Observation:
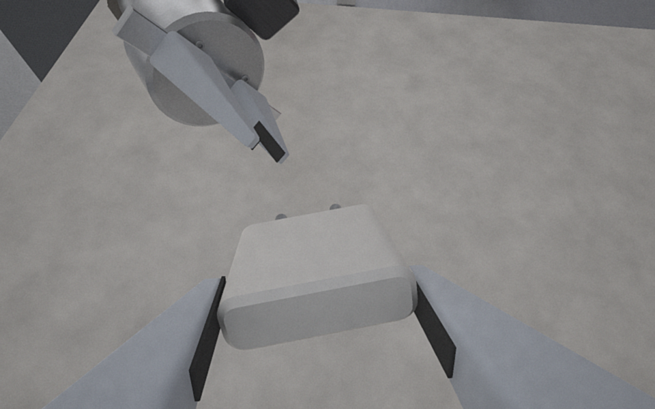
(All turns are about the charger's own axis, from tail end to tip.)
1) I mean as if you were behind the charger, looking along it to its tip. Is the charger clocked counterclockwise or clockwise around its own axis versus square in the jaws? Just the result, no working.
counterclockwise

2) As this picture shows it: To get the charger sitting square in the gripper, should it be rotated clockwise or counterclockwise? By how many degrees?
clockwise, 8°
